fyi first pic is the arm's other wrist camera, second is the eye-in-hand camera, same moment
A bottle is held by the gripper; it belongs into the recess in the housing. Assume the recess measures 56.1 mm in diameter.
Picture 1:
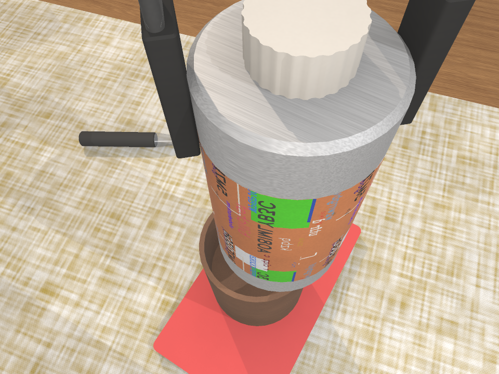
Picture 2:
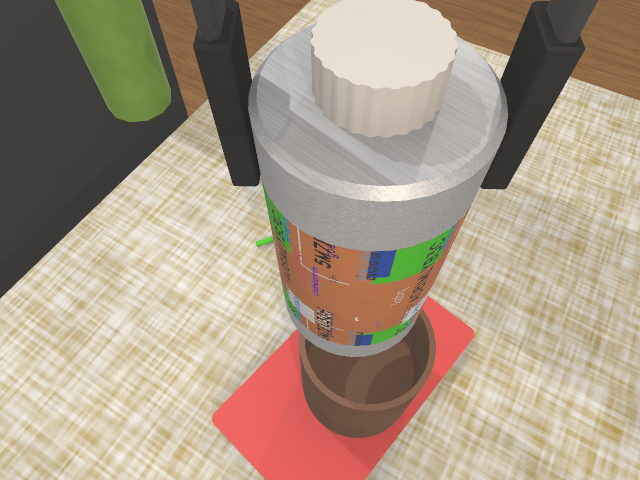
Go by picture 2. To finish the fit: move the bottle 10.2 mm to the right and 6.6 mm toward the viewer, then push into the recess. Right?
Yes. It's already straight, so go ahead.
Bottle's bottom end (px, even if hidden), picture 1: [278, 233]
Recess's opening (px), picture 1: [256, 243]
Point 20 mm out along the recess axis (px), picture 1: [256, 229]
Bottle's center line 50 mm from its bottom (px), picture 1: [285, 176]
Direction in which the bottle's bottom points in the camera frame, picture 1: [0.01, 0.50, 0.87]
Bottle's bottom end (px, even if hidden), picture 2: [352, 291]
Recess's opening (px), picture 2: [367, 339]
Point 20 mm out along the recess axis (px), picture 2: [371, 322]
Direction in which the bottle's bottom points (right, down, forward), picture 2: [0.01, 0.50, 0.87]
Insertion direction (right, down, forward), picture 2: [-0.01, 0.52, 0.85]
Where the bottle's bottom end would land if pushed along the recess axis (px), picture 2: [347, 321]
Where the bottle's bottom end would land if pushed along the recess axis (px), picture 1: [275, 256]

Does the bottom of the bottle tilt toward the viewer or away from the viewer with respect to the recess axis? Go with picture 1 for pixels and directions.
Toward

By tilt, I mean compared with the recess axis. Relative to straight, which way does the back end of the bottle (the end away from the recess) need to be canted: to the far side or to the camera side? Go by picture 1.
Camera side

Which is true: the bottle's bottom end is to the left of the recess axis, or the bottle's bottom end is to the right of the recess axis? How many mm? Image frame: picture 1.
Right, 10.3 mm

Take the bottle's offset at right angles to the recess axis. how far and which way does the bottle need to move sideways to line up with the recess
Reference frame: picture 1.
10.3 mm left
